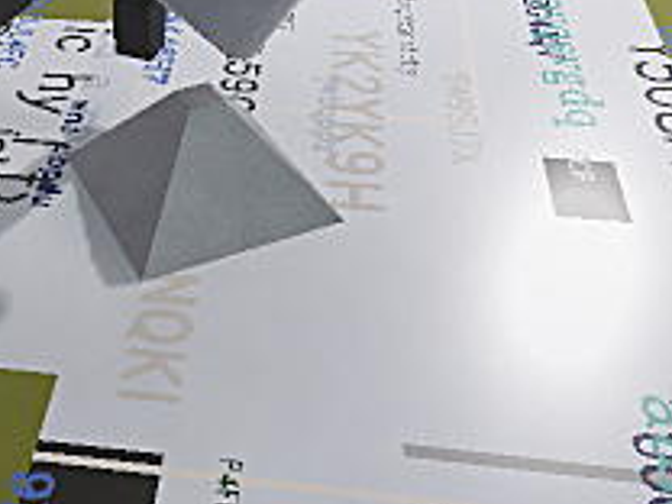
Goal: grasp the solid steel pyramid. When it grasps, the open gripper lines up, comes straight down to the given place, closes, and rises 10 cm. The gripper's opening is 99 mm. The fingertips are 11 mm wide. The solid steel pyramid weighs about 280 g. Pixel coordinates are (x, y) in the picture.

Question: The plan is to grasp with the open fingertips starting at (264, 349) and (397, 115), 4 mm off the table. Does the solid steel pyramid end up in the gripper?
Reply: No
